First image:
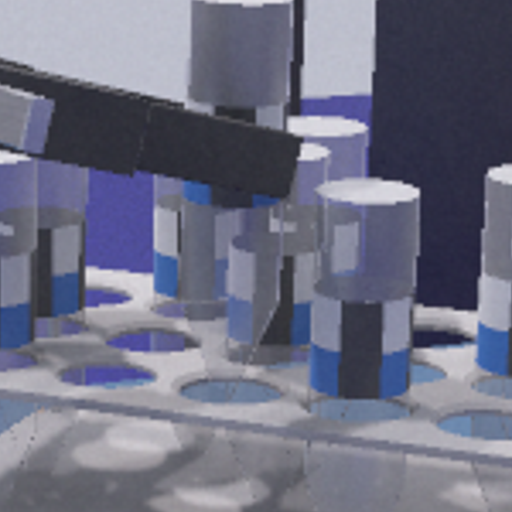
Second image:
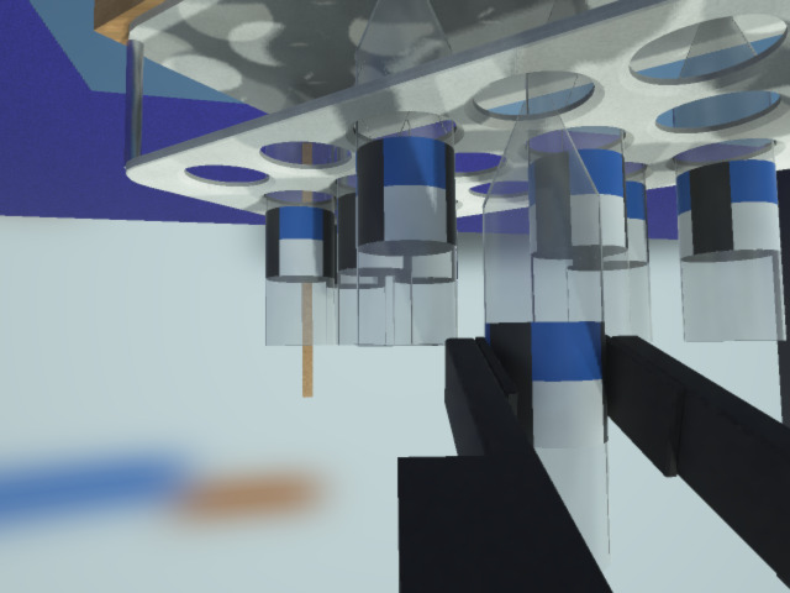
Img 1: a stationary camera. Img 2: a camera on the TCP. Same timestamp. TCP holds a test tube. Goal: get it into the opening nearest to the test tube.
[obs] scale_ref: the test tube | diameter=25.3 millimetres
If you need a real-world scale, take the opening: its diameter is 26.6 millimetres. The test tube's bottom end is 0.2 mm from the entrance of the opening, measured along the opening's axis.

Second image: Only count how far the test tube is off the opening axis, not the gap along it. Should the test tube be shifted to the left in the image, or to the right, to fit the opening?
It should be shifted to the left.
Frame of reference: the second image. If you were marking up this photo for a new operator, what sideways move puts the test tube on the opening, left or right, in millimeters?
Left, 1.1 mm
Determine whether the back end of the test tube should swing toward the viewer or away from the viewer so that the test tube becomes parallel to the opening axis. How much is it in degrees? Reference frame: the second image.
1° toward
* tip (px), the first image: (225, 385)
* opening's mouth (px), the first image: (230, 386)
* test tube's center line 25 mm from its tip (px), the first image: (229, 290)
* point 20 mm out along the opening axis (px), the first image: (232, 310)
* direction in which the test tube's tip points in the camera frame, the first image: [-0.03, 0.94, 0.35]
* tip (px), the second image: (537, 102)
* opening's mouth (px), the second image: (532, 103)
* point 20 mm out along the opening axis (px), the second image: (535, 191)
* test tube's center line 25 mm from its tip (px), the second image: (540, 214)
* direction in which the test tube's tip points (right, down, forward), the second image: [-0.01, -1.00, 0.05]
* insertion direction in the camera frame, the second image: [-0.01, -1.00, 0.07]
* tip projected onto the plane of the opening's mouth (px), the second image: (537, 101)
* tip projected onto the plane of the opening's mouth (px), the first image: (225, 386)
